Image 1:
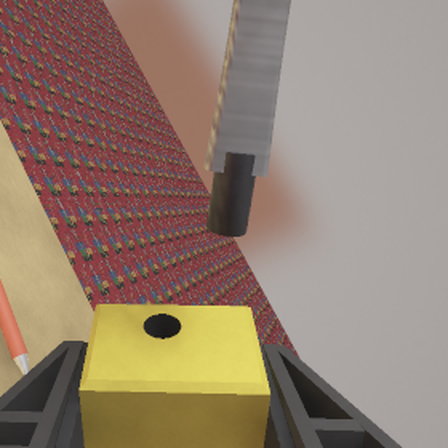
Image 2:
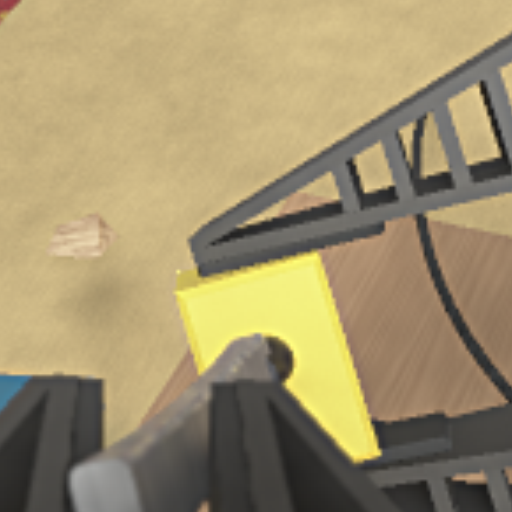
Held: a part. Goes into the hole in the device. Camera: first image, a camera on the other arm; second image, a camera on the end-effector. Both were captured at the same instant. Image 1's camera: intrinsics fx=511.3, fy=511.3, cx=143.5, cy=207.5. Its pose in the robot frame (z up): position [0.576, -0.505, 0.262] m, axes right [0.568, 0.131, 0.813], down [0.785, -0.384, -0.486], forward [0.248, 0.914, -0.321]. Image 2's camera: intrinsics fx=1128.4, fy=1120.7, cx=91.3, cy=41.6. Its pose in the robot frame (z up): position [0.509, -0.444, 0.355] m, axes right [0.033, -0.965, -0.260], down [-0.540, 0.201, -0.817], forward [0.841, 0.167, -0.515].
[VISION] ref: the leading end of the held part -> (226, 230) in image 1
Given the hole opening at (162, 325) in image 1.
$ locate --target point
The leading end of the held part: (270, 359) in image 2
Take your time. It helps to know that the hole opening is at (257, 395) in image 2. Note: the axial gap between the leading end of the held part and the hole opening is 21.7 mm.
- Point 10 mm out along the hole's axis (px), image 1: (162, 279)
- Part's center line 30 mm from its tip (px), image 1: (258, 22)
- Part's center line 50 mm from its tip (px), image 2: (164, 473)
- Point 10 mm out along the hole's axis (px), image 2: (260, 415)
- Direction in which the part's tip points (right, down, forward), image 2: [0.32, 0.08, 0.94]
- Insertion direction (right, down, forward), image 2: [0.10, 0.04, 0.99]
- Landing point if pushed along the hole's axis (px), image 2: (261, 322)
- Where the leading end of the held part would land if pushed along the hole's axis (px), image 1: (218, 340)
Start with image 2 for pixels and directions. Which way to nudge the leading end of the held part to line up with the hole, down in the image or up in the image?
Down
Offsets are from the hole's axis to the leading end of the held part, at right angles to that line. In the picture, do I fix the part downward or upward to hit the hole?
Fix it downward in the picture.
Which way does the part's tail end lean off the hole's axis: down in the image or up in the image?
Up
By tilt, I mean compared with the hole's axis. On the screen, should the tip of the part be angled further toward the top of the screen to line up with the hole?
Yes
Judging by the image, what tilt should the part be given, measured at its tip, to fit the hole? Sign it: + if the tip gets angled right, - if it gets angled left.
-13°
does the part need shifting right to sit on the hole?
no
